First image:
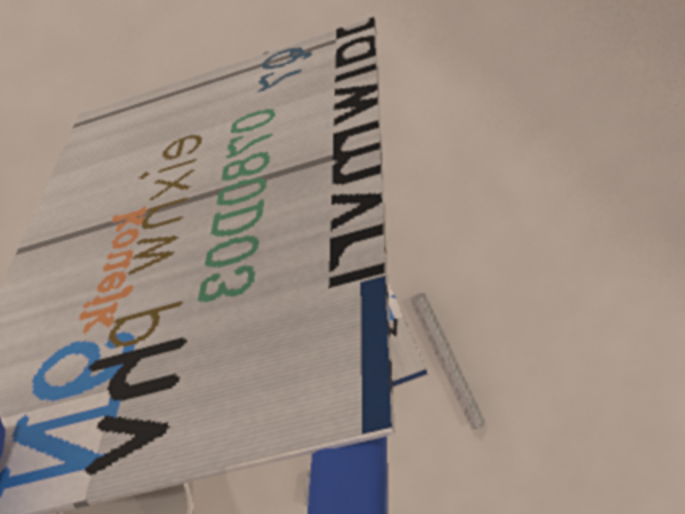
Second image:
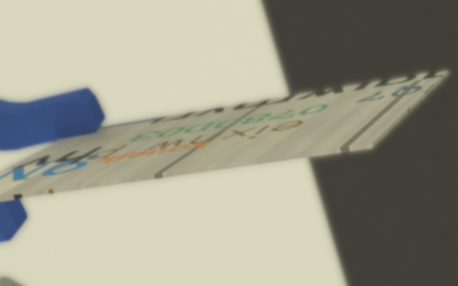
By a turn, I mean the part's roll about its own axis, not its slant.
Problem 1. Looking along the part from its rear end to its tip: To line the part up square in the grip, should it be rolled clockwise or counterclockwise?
Clockwise
